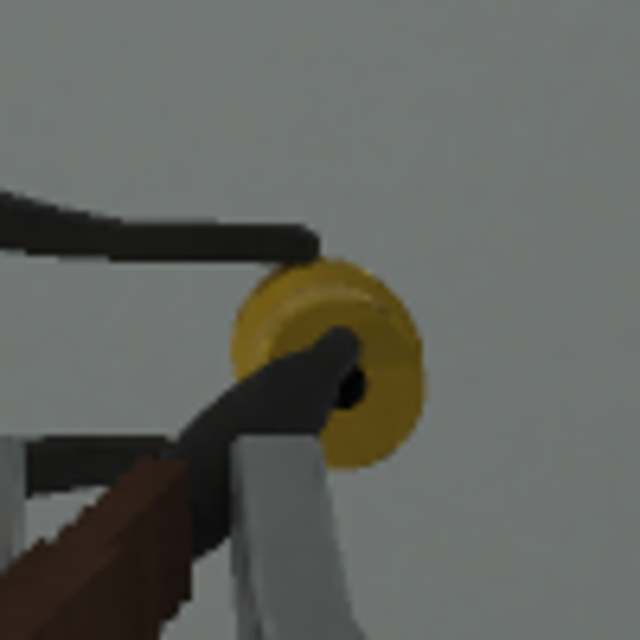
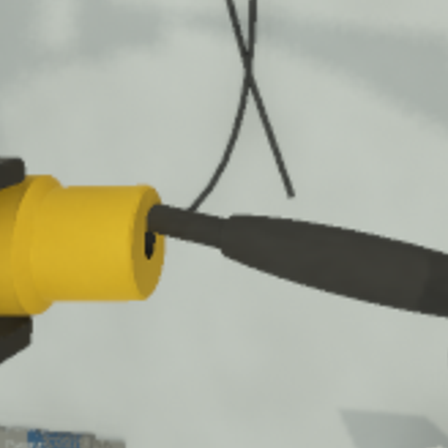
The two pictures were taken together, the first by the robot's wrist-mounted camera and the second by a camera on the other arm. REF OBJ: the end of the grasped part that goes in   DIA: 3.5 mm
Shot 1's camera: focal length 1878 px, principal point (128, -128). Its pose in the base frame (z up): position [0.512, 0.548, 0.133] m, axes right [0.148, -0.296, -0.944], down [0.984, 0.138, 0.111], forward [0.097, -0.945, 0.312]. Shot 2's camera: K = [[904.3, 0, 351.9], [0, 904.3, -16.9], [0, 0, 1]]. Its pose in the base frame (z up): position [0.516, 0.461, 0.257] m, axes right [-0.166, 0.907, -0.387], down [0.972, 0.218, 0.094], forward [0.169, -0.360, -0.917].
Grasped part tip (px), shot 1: (341, 347)
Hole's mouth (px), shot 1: (341, 384)
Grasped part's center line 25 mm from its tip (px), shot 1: (254, 436)
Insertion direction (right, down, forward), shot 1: [0.03, 0.12, 0.99]
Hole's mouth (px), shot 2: (149, 241)
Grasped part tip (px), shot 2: (154, 217)
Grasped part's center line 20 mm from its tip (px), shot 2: (299, 251)
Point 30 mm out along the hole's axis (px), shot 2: (394, 238)
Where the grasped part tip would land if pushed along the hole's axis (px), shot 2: (148, 217)
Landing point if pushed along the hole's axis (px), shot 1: (340, 346)

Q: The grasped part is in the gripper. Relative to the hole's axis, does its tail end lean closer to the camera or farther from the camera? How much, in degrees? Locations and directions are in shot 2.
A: 16° closer

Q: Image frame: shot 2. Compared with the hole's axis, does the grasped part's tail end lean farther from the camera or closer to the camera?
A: Closer

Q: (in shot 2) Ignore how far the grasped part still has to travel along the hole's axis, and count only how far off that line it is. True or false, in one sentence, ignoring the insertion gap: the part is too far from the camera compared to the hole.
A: False, it is not too far from the camera.

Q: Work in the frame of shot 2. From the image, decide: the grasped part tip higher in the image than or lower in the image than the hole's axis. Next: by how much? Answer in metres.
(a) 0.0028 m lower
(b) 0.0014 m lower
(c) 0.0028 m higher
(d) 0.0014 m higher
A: c

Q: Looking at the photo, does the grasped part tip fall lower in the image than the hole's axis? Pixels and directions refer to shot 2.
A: No

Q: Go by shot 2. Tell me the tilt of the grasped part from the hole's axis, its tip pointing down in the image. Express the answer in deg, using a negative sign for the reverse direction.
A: -12

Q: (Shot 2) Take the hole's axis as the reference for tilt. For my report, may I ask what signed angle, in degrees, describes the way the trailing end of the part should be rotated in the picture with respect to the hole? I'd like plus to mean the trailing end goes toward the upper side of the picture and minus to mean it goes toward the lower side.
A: +12°
